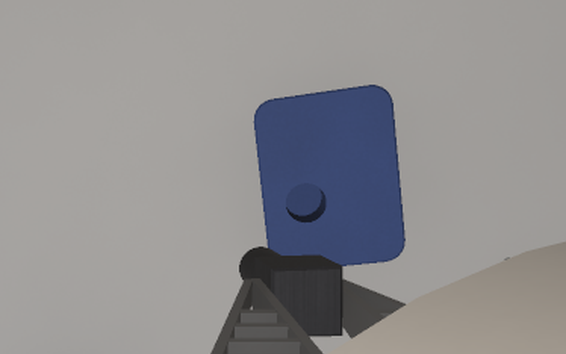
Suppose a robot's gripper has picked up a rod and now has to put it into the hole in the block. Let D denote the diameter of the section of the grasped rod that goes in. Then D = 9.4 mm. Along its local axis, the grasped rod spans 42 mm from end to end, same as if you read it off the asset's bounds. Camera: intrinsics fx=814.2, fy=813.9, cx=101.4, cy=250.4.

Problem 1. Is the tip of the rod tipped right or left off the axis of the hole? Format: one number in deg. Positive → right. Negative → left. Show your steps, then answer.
Tip at [260, 267]
30 mm back along its center line: [291, 291]
If it were straight, that would be at [260, 295]
The difference has a component of 31.1 px right
At about 5.52 px/mm, that's 31.1 / 5.52 = 5.6 mm
Its rear end leans asin(5.6 / 30) = 11° that way, so its tip points left
=> -11
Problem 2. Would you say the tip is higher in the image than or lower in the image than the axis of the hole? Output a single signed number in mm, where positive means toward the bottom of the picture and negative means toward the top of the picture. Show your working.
Tip at [260, 267], hole at [305, 203]
Gap along the axis ≈ 28.8 mm
Pushed straight in, it lands at [260, 248]
Its miss has a component of 46.6 px toward the bottom of the picture
Scale that way ≈ 3.92 px/mm
Offset = 46.6 / 3.92 = 11.9 mm
=> 11.9
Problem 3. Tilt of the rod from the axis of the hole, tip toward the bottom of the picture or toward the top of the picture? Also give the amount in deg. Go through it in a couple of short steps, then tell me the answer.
Tip at [260, 267]
30 mm back along its center line: [291, 291]
If it were straight, that would be at [260, 295]
The difference has a component of 4.8 px toward the top of the picture
At about 5.3 px/mm, that's 4.8 / 5.3 = 0.9 mm
Its rear end leans asin(0.9 / 30) = 2° that way, so its tip points toward the bottom of the picture
=> down, 2 degrees
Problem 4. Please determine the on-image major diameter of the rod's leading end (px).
43 px
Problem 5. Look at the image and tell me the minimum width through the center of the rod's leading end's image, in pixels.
41 px
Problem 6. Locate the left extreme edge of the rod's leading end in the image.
[239, 267]
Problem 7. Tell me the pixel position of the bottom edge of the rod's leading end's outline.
[259, 288]
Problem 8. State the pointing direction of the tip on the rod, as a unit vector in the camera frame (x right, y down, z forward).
[0.00, -0.12, 0.99]
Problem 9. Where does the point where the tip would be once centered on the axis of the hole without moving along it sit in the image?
[313, 215]
